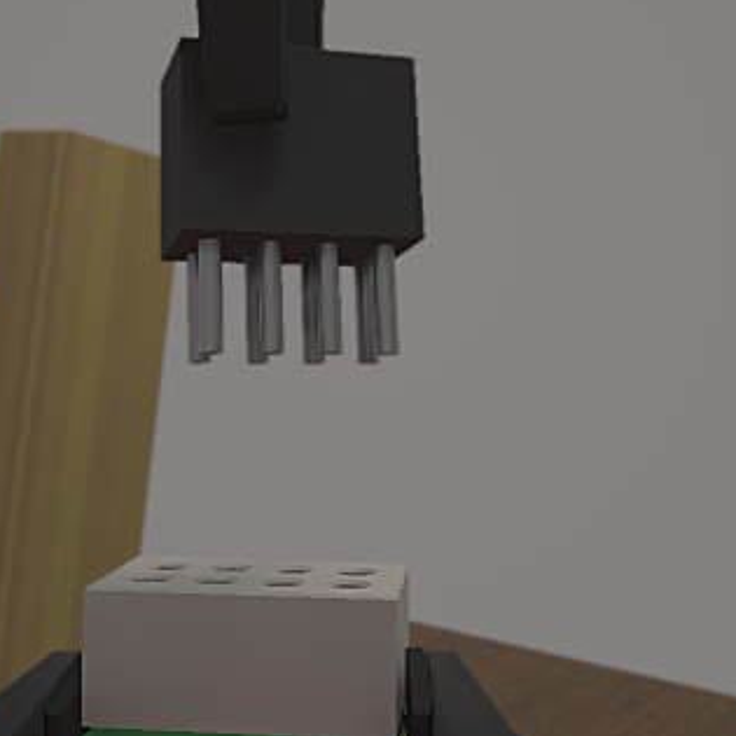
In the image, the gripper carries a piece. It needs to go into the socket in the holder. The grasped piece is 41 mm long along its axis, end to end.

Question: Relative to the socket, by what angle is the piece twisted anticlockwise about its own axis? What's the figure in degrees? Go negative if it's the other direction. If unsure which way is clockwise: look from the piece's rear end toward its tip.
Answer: 25

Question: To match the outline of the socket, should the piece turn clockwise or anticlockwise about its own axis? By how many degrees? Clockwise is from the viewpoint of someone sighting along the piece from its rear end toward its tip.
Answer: 25° clockwise

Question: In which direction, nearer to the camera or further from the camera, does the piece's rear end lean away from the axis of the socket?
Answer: further

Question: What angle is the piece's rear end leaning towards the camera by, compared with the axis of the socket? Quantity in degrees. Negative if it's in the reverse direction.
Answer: -9

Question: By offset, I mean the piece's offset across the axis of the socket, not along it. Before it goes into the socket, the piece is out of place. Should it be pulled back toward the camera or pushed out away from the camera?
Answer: Pulled back

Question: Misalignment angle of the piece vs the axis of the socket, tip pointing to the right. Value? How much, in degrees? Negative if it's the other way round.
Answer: 2

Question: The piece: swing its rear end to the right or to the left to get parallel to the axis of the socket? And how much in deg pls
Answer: 2° right

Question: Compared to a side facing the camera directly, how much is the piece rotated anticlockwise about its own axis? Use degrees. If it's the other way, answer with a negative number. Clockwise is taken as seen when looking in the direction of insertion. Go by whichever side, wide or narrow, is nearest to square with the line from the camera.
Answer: 15

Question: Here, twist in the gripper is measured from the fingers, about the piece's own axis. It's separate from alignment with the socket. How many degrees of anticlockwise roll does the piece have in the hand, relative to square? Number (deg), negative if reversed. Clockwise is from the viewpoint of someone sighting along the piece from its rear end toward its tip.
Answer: 25

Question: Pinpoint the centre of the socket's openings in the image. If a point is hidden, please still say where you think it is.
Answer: (255, 574)

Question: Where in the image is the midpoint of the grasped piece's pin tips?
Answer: (293, 358)

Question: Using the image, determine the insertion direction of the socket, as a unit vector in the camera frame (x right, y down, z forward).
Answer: [-0.01, 1.00, -0.09]

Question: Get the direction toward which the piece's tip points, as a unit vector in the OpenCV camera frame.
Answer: [0.04, 0.97, -0.24]

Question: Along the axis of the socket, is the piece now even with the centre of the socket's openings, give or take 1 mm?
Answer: no

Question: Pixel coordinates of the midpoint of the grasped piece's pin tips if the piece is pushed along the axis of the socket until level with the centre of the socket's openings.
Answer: (290, 559)
